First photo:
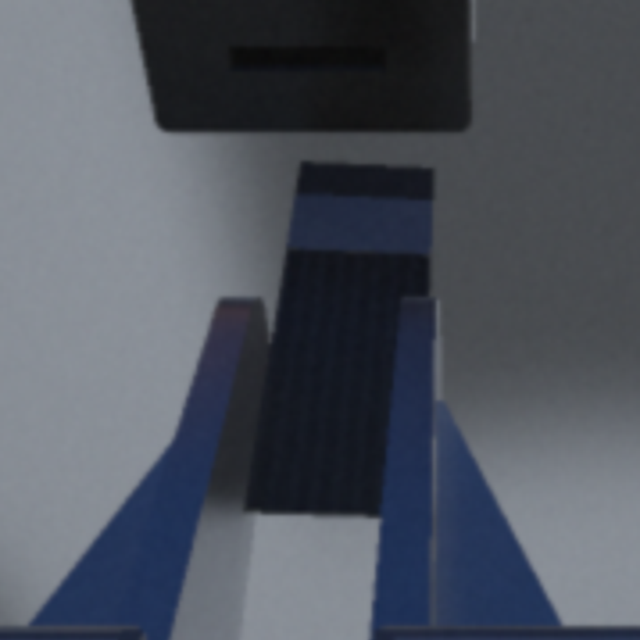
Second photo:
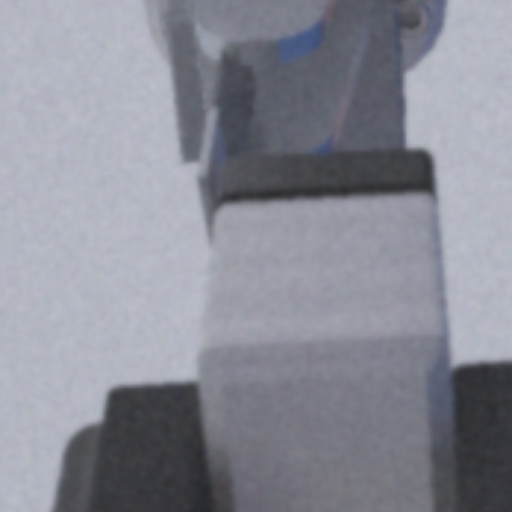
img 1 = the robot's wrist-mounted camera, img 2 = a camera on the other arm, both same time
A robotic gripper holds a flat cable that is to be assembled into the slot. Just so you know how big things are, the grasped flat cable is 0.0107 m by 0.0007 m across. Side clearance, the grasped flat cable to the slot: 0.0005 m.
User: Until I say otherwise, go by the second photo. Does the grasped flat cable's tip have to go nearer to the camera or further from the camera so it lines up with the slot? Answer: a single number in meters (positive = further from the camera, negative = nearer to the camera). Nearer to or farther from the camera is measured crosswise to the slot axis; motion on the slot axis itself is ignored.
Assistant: 0.0031
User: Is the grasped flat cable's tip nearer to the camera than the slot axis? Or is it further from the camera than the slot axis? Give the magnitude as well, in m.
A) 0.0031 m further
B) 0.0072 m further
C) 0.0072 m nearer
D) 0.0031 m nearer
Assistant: D
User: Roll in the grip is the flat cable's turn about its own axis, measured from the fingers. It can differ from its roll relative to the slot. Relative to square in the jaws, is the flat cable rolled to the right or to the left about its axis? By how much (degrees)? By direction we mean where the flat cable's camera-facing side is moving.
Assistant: 4° left
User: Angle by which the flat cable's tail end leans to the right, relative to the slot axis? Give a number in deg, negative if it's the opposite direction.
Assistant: 1
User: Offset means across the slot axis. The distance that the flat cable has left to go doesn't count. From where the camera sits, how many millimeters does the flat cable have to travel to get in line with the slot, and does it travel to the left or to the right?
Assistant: 9.6 mm, to the right
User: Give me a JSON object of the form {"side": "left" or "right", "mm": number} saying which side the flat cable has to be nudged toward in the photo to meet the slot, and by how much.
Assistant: {"side": "right", "mm": 9.6}
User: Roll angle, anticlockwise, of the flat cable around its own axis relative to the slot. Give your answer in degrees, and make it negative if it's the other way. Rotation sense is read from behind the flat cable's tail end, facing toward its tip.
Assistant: -4
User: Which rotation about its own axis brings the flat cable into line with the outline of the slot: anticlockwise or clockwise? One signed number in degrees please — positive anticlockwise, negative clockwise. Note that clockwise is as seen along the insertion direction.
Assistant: 4
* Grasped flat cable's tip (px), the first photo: (367,168)
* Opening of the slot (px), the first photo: (305,58)
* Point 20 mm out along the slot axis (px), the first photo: (272,238)
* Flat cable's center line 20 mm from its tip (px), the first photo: (348,354)
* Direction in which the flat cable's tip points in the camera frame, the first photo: [-0.01, -0.61, 0.79]
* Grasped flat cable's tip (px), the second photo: (213,236)
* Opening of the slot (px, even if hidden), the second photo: (337,296)
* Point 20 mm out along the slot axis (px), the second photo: (339,158)
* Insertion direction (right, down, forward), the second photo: [0.02, 0.42, -0.91]
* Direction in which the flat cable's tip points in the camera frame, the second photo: [0.00, 0.43, -0.90]
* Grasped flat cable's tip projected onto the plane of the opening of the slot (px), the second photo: (210,253)
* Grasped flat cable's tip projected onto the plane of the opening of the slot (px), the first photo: (369,150)
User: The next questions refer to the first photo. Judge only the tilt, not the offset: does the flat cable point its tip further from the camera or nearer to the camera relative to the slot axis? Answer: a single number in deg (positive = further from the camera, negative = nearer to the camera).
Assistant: 1
